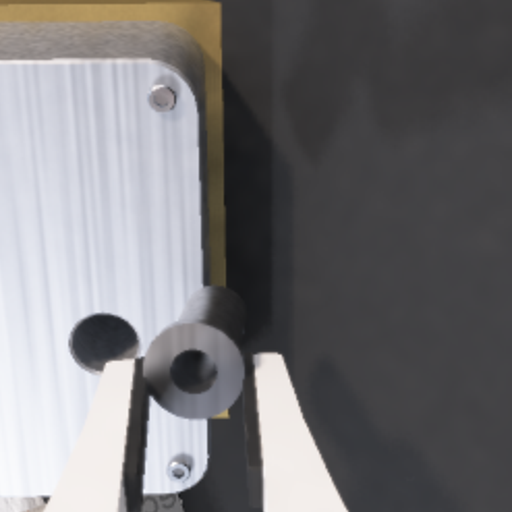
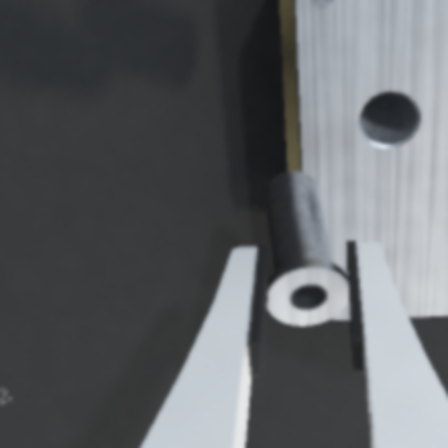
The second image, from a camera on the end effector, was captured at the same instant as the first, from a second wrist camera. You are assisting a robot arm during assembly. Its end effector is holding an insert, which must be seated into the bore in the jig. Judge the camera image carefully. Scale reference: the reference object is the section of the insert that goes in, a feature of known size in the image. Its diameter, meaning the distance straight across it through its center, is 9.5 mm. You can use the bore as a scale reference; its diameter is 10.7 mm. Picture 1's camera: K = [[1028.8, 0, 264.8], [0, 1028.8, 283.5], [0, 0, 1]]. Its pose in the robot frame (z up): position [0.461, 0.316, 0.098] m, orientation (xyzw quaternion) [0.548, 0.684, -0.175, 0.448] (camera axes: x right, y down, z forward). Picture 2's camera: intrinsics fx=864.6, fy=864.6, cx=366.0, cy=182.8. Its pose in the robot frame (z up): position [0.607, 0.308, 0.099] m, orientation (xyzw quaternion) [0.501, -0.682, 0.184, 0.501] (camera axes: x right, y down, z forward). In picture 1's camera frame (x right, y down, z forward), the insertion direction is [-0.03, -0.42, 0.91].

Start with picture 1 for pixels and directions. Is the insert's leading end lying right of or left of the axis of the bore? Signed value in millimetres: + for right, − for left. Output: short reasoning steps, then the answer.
Tip at (215, 316), bore at (105, 344)
Gap along the axis ≈ 8.8 mm
Pushed straight in, it lands at (216, 290)
Its miss has a component of 103.1 px right
Scale that way ≈ 6.34 px/mm
Offset = 103.1 / 6.34 = 16.3 mm
So: +16.3
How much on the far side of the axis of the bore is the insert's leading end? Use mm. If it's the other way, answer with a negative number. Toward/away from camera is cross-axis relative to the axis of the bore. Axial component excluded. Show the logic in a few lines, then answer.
Picture 1: tip at (215, 316), bore at (105, 344)
Picture 2: tip at (291, 192), bore at (389, 119)
Let g be the gap along the axis, d the offset away from picture 1's camera, and s the offset to the right in picture 1
s ≈ 16.3 mm
In picture 1 it looks -7.6 mm out along the axis: 0.48 g + 0.87 d - 0.09 s = -7.6
In picture 2 it looks 8.4 mm out along the axis: 0.44 g - 0.83 d - 0.34 s = 8.4
Solving: g = 9.0 mm, d = -12.0 mm
So: -12.0
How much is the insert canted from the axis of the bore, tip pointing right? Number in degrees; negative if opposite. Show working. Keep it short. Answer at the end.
Tip at (215, 316)
20 mm back along its center line: (198, 359)
If it were straight, that would be at (214, 384)
The difference has a component of 19.0 px left
At about 7.65 px/mm, that's 19.0 / 7.65 = 2.5 mm
Its rear end leans asin(2.5 / 20) = 7° that way, so its tip points right
So: +7
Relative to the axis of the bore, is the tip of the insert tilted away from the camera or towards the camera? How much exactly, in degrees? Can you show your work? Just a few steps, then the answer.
Tip at (215, 316)
20 mm back along its center line: (198, 359)
If it were straight, that would be at (214, 384)
The difference has a component of 21.5 px towards the camera
At about 6.68 px/mm, that's 21.5 / 6.68 = 3.2 mm
Its rear end leans asin(3.2 / 20) = 9° that way, so its tip points away from the camera
So: away, 9°
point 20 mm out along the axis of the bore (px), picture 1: (89, 411)
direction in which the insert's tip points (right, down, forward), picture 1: [0.07, -0.25, 0.97]
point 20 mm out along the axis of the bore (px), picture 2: (402, 174)
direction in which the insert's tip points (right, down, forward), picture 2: [-0.17, -0.64, 0.75]
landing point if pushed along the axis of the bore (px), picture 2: (291, 168)
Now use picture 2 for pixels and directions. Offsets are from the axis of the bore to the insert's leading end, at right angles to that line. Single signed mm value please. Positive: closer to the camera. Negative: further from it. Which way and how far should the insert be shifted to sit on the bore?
7.6
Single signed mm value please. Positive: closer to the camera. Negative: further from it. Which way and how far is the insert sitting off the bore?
-7.6
